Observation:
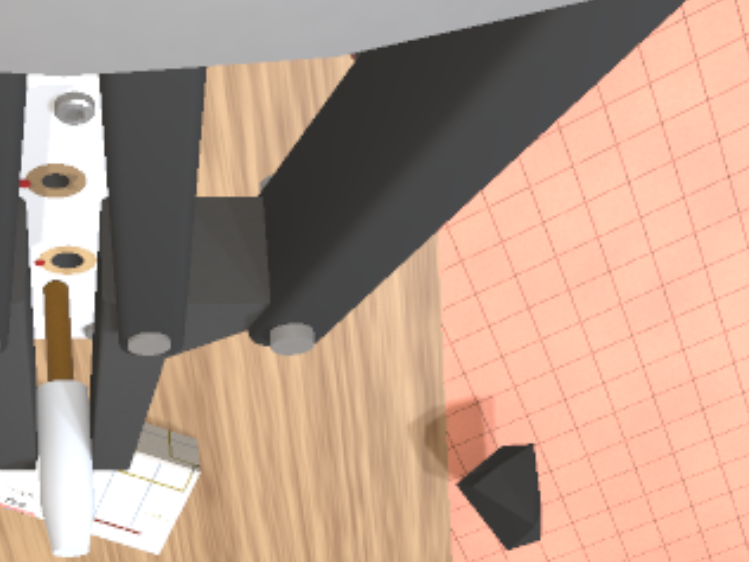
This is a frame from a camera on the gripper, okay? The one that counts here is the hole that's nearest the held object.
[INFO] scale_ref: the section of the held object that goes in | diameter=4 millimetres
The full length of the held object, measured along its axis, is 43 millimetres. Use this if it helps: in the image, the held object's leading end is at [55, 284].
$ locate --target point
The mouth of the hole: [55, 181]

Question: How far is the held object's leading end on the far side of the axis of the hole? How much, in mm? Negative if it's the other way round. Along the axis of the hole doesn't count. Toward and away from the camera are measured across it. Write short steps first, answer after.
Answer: Tip at [55, 284], hole at [55, 181]
Gap along the axis ≈ 17.2 mm
Pushed straight in, it lands at [55, 188]
Its miss has a component of 7.1 px to the far side
Scale that way ≈ 3.45 px/mm
Offset = 7.1 / 3.45 = 2.1 mm
Final answer: 2.1
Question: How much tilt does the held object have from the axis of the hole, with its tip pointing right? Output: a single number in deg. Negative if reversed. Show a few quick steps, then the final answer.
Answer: Tip at [55, 284]
30 mm back along its center line: [65, 466]
If it were straight, that would be at [55, 467]
The difference has a component of 10.4 px right
At about 6.82 px/mm, that's 10.4 / 6.82 = 1.5 mm
Its rear end leans asin(1.5 / 30) = 3° that way, so its tip points left
Final answer: -3
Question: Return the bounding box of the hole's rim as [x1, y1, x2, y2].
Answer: [41, 173, 69, 188]
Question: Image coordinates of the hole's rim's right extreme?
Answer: [69, 181]
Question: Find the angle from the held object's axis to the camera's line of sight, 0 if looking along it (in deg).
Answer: 61°
